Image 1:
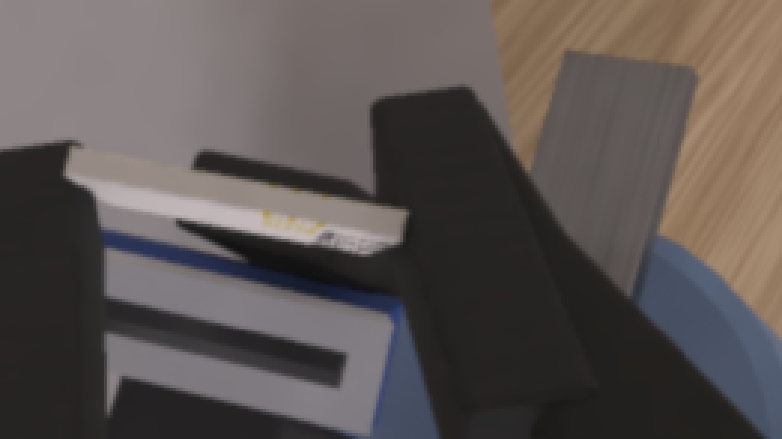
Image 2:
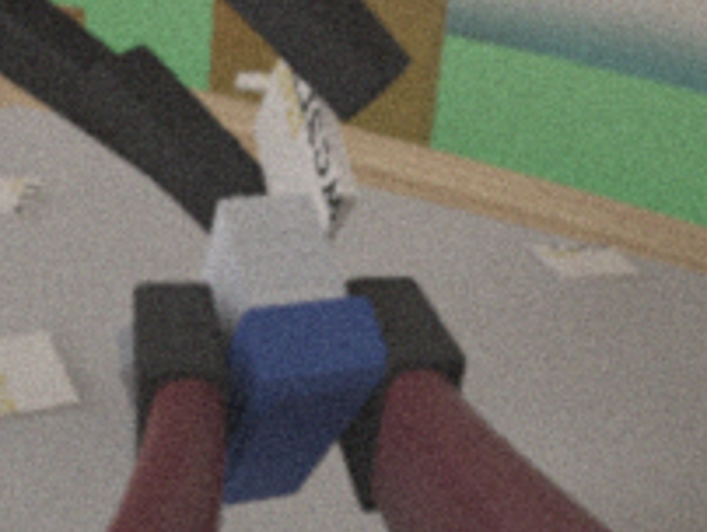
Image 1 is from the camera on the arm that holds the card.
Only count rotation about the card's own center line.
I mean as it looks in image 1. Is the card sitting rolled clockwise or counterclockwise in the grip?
Clockwise
